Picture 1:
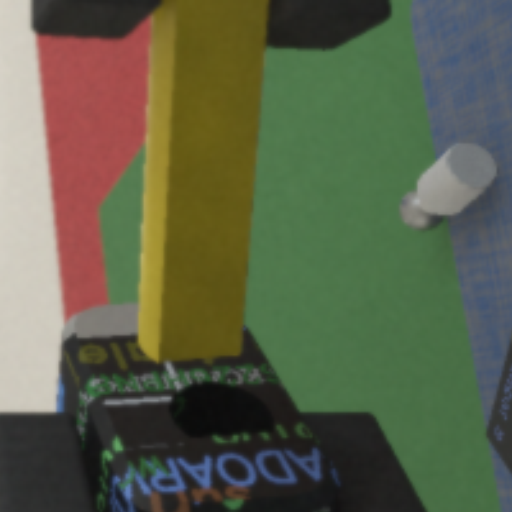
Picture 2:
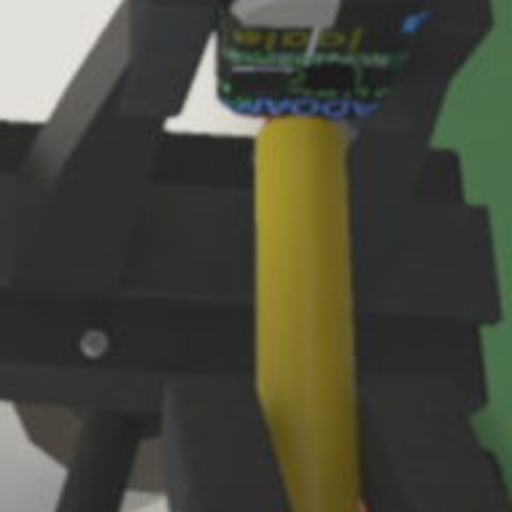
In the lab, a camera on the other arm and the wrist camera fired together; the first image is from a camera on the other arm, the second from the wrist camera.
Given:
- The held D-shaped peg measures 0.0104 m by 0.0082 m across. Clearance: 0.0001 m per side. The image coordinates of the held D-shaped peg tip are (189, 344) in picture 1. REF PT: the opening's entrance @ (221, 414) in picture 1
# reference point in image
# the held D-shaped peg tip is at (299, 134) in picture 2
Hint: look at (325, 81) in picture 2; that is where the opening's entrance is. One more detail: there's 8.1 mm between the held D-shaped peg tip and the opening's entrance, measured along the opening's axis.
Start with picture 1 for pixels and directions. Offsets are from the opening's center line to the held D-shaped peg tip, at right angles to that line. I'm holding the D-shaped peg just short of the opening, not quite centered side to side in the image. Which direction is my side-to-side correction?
Rightward.
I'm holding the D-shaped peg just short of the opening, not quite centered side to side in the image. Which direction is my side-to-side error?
Leftward.
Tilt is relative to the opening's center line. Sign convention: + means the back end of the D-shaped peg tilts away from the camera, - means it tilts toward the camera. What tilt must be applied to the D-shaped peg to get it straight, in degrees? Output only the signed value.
-2
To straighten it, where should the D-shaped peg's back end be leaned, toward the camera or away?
It should be leaned toward the camera.
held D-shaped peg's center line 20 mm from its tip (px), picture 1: (199, 171)
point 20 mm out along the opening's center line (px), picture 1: (244, 253)
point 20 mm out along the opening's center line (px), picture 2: (335, 232)
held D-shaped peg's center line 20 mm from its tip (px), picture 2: (303, 290)
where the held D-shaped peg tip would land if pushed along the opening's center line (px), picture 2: (296, 75)
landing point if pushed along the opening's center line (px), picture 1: (181, 407)
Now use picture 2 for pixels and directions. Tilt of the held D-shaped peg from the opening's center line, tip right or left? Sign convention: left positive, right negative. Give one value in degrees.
-2
